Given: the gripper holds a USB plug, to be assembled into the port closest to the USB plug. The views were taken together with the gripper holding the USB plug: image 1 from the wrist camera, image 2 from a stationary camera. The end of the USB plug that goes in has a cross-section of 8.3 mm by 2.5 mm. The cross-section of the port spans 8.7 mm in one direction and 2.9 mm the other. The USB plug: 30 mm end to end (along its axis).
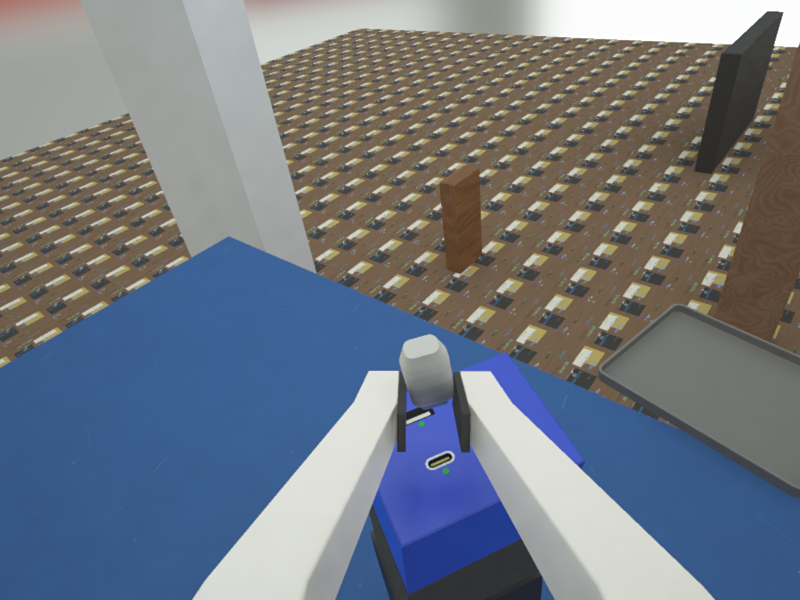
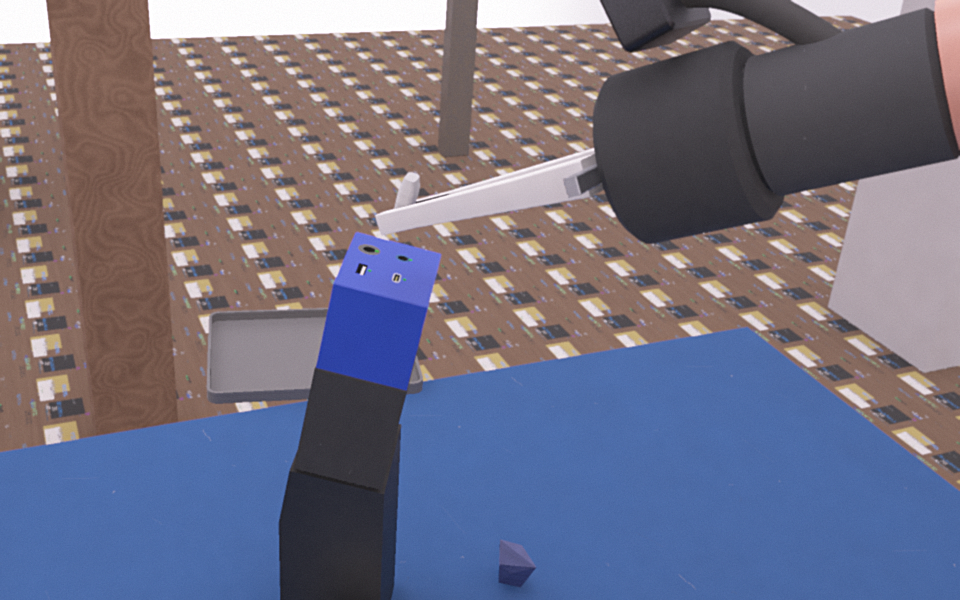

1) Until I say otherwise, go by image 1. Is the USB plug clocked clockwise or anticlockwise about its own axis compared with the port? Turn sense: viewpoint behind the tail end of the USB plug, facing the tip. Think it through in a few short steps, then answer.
Across its tip, its midline runs from (421, 407) to (448, 400)
Matched to the port, that would run from (422, 409) to (447, 397)
So it's rolled about 12° clockwise
Final answer: Clockwise
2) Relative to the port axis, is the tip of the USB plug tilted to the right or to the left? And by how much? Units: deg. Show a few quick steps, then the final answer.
Tip at (435, 403)
30 mm back along its center line: (421, 347)
If it were straight, that would be at (434, 341)
The difference has a component of 13.5 px to the left
At about 3.94 px/mm, that's 13.5 / 3.94 = 3.4 mm
Its tail end leans asin(3.4 / 30) = 7° that way, so its tip points to the right
Final answer: 7° right
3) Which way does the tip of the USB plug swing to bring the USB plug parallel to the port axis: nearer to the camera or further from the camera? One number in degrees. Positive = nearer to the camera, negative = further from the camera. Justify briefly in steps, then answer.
Tip at (435, 403)
30 mm back along its center line: (421, 347)
If it were straight, that would be at (434, 341)
The difference has a component of 5.7 px nearer to the camera
At about 3.11 px/mm, that's 5.7 / 3.11 = 1.8 mm
Its tail end leans asin(1.8 / 30) = 3° that way, so its tip points further from the camera
Final answer: 3
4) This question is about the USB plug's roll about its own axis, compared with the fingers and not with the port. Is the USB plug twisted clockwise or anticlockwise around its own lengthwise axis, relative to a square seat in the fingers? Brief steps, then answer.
Across its tip, its midline runs from (421, 407) to (448, 400)
Square in the fingers, that would run from (421, 404) to (448, 402)
So it's rolled about 13° anticlockwise
Final answer: Anticlockwise
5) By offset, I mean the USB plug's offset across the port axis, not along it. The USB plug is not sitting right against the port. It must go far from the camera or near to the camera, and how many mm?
Near to the camera, by 4.1 mm.
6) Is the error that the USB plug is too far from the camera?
Yes
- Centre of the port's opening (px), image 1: (440, 460)
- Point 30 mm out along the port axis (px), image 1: (440, 413)
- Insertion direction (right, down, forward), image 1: [0.05, 0.68, 0.73]
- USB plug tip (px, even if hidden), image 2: (400, 227)
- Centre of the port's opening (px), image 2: (396, 278)
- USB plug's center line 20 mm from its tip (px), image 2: (407, 194)
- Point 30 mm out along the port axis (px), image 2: (408, 227)
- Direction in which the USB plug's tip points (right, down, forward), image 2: [-0.24, 0.79, 0.57]
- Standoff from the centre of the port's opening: 28.4 mm
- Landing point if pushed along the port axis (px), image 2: (388, 275)
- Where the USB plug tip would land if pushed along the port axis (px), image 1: (435, 449)
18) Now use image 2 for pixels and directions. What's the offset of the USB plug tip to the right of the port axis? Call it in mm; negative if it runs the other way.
-4.3
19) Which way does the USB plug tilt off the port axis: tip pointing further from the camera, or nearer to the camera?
Further
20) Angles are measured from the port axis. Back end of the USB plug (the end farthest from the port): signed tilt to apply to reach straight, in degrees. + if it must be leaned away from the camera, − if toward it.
7°
